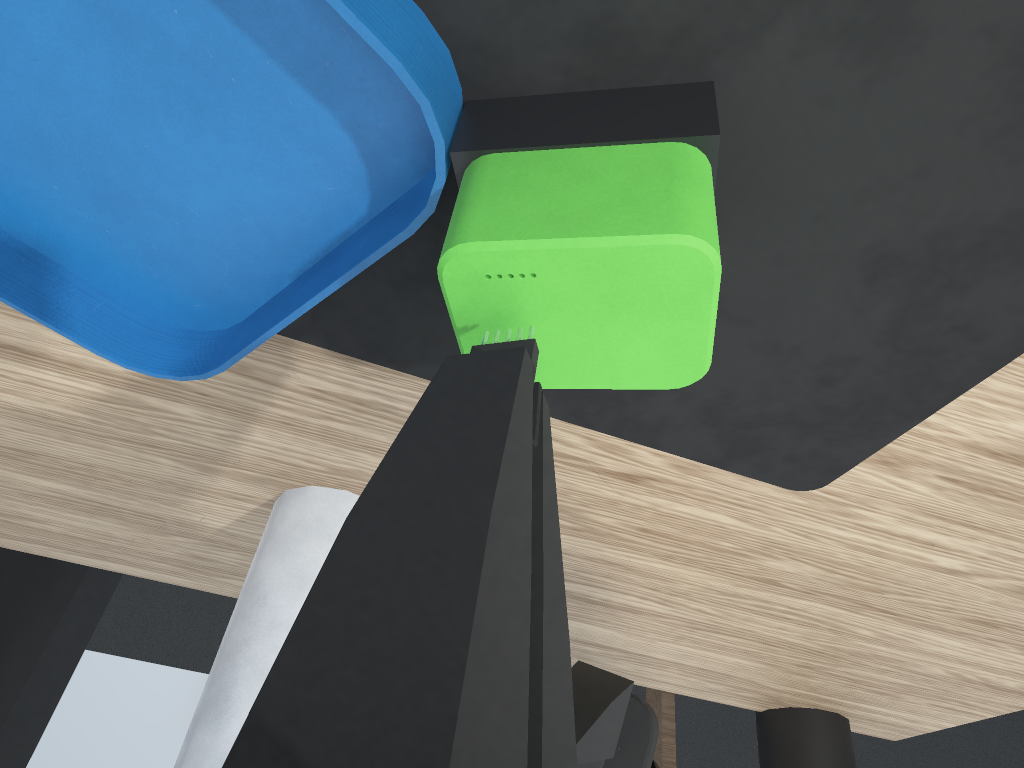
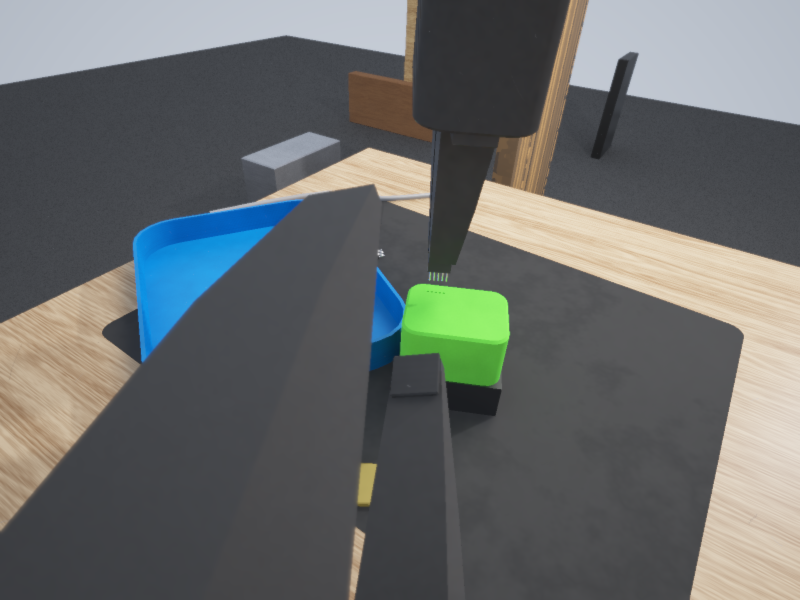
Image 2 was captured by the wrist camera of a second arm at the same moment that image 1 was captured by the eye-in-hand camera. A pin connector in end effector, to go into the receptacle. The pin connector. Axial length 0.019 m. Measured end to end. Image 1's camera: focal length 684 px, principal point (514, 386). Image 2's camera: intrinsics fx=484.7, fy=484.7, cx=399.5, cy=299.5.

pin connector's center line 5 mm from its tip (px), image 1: (506, 344)
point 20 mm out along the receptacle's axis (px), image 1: (498, 343)
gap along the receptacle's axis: 12 mm
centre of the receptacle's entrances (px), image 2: (435, 292)
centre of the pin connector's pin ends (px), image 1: (509, 330)
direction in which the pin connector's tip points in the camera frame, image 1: [0.13, -0.68, 0.72]
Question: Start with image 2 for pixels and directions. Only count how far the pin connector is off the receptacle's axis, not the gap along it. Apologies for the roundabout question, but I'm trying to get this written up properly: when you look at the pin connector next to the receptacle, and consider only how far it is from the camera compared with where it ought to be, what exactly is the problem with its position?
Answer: It's too close to the camera
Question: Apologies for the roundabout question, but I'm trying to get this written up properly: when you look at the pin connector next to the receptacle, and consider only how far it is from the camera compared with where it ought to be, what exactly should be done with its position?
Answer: Move it farther from the camera
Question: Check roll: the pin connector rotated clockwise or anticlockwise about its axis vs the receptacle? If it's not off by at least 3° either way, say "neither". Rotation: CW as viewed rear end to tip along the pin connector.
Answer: anticlockwise
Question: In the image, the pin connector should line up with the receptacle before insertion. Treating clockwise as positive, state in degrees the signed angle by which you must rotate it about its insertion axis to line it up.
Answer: +7°
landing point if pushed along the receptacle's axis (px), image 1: (516, 291)
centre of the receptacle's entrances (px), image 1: (510, 276)
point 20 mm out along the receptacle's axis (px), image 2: (438, 265)
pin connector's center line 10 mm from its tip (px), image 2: (439, 265)
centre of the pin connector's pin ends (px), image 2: (437, 280)
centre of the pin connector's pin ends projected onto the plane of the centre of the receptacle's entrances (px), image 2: (436, 296)
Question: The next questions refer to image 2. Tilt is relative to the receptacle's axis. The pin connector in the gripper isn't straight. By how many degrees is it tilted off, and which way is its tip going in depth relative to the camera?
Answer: 8°, tip toward the camera
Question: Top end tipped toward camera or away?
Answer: away
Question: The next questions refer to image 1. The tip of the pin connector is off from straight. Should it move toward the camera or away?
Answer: toward
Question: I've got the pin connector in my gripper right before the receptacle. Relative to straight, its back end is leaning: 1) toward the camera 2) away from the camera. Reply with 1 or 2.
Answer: 1
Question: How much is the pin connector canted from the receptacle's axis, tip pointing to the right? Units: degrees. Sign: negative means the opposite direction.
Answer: +2
